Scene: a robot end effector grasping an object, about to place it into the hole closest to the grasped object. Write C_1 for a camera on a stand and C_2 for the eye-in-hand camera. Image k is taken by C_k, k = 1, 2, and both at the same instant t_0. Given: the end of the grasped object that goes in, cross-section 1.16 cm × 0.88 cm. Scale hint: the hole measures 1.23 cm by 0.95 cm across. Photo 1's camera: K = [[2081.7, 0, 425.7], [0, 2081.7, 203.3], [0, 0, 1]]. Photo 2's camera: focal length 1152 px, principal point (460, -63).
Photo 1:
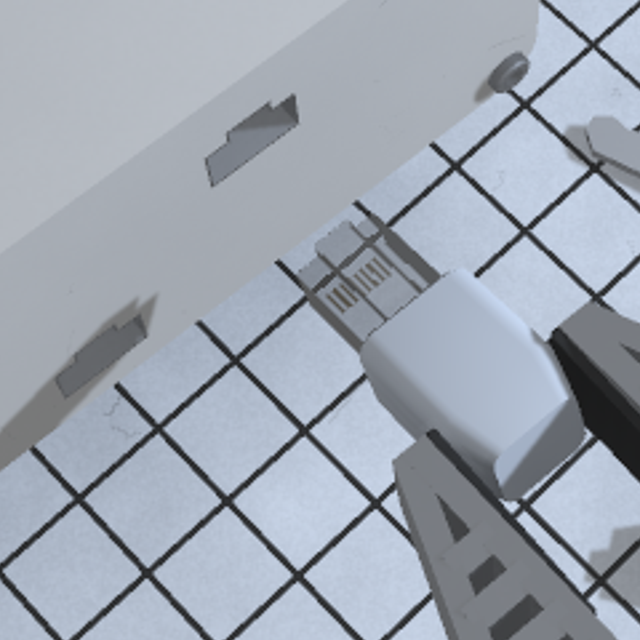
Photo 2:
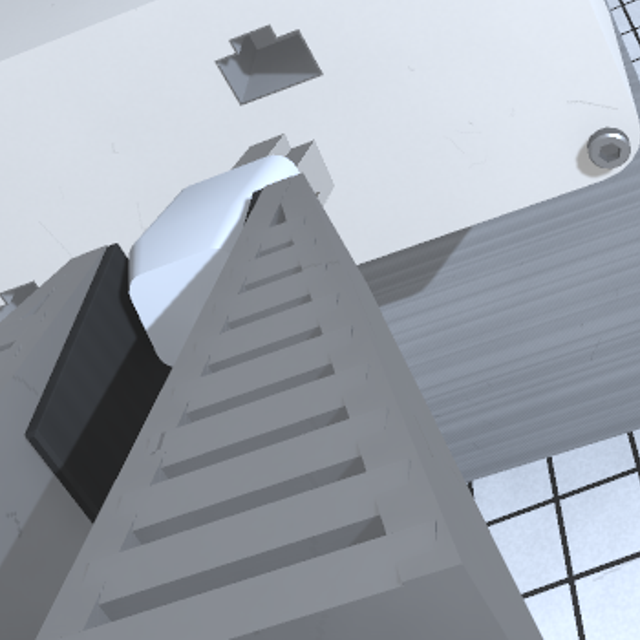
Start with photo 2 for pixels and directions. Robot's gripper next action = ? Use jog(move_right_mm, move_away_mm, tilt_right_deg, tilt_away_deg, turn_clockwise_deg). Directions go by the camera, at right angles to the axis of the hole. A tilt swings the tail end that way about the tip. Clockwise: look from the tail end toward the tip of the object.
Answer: jog(-5.4, -6.4, 10, 13, 1)
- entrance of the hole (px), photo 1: (252, 140)
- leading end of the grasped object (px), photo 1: (340, 258)
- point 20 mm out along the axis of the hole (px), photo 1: (363, 264)
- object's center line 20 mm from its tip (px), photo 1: (447, 361)
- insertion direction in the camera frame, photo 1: [-0.64, -0.70, 0.32]
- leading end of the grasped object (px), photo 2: (284, 177)
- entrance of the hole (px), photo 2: (269, 68)
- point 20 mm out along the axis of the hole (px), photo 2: (246, 151)
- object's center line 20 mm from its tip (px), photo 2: (241, 241)
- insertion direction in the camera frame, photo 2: [-0.01, -0.41, 0.91]
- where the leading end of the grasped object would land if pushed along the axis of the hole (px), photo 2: (298, 113)
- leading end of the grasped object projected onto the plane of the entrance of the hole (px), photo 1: (261, 169)

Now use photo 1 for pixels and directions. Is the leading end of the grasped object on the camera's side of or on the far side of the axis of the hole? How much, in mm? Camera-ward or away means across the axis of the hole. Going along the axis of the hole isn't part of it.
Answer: 8.2 mm to the far side

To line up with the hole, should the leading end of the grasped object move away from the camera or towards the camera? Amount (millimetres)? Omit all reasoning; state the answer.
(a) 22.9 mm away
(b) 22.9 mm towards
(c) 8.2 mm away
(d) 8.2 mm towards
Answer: d
